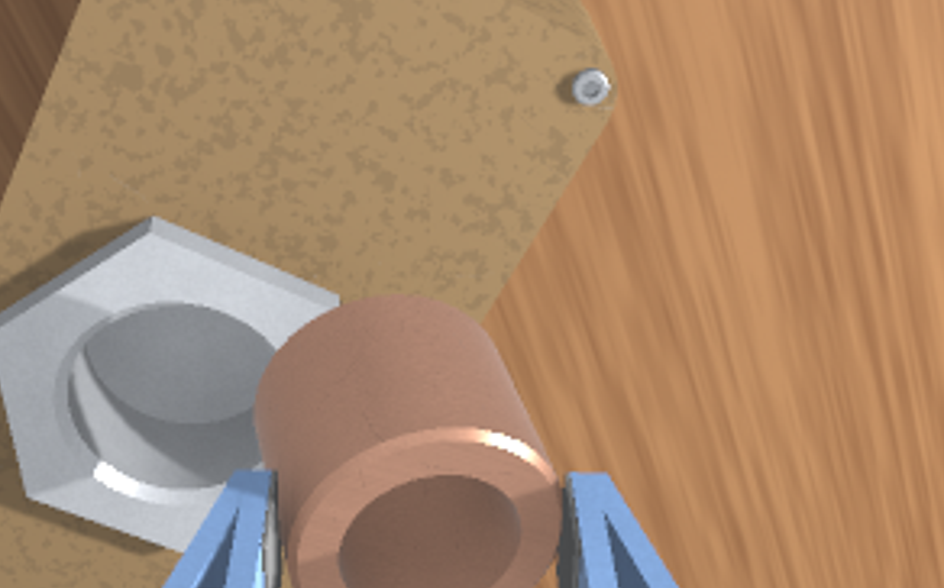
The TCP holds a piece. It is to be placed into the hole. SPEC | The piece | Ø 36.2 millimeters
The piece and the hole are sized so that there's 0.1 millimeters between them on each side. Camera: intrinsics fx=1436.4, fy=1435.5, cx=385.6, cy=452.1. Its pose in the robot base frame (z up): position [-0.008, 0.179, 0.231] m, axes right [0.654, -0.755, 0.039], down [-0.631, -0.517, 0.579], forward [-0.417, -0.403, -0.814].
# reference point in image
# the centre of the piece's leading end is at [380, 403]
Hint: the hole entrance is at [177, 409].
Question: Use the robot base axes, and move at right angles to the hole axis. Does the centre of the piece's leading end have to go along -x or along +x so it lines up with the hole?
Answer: -x
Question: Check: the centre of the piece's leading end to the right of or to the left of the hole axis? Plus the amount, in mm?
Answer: 30.9 mm right
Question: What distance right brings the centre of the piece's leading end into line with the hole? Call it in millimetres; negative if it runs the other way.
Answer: -30.9
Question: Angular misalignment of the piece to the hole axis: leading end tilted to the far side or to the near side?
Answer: near side
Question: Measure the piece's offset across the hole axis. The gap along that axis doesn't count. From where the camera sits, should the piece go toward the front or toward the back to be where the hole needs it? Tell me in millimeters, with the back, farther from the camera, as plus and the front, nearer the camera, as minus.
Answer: +22.3 mm
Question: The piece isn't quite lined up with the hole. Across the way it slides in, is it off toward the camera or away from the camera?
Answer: toward
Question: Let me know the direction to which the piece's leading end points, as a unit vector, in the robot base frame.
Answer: [-0.07, 0.17, -0.98]
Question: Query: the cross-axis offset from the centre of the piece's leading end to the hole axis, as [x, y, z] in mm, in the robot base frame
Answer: [-36.2, 11.9, 0.0]
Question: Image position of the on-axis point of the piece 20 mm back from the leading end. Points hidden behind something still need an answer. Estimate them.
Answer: [411, 493]
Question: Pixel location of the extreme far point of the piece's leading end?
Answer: [369, 500]
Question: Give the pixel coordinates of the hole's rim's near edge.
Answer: [177, 313]
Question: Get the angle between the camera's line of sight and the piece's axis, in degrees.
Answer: 39
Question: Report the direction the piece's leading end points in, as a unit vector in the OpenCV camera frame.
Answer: [-0.21, -0.61, 0.76]
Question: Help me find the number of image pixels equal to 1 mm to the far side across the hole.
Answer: 5.0
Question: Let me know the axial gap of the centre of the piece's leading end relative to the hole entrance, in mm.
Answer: 29.2
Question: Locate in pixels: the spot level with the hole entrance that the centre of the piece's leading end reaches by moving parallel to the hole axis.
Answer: [373, 301]
